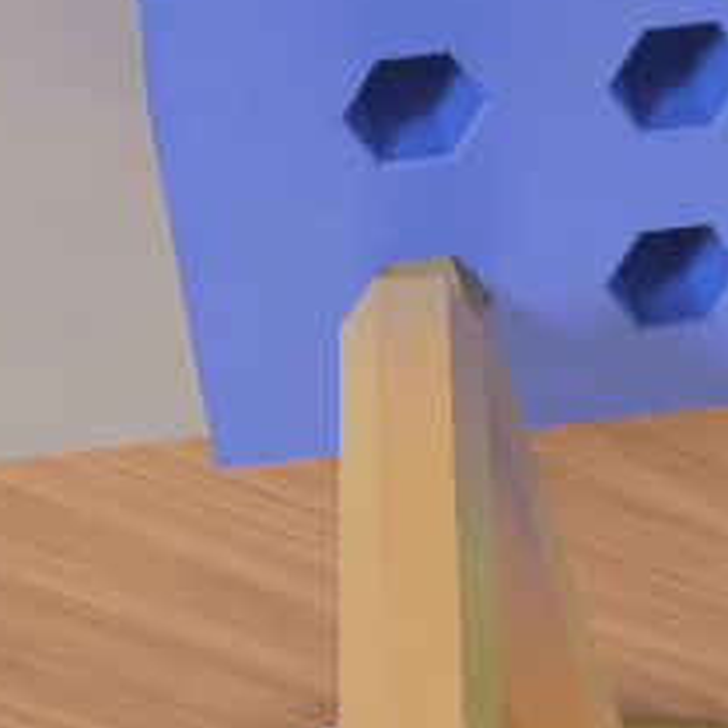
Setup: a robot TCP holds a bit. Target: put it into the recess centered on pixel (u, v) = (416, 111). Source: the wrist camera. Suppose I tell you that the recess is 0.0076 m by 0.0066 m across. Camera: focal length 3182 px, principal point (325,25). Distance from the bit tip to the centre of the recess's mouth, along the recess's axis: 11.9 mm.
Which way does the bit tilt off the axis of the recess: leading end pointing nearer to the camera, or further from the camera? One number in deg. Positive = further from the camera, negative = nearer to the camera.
-2
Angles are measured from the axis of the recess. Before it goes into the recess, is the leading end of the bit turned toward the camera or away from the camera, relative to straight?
toward
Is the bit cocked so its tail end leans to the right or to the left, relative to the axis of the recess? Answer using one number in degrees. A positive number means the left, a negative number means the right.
10
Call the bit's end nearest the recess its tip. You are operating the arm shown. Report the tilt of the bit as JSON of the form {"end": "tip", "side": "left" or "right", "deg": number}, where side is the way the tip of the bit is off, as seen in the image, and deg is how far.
{"end": "tip", "side": "right", "deg": 10}
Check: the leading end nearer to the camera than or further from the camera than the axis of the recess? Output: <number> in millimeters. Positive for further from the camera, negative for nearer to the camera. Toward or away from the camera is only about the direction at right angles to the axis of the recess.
4
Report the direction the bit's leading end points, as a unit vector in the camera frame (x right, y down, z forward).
[0.01, -0.59, 0.81]
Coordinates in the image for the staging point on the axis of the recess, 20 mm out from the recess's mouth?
(488,340)
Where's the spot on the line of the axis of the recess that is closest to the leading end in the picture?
(457,241)
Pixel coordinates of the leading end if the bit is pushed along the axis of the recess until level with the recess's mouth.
(373,186)
